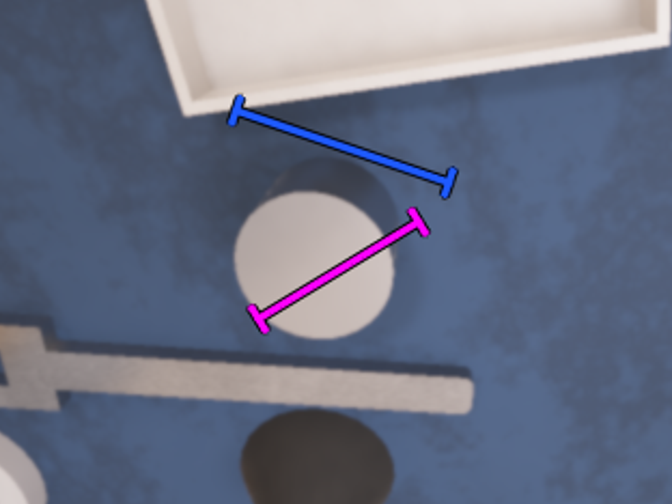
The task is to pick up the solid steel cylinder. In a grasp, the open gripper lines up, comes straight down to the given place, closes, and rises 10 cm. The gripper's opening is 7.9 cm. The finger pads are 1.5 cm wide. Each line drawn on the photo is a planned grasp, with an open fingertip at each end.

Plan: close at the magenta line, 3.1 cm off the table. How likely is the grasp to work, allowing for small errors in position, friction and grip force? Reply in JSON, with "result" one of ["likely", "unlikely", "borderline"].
{"result": "likely"}
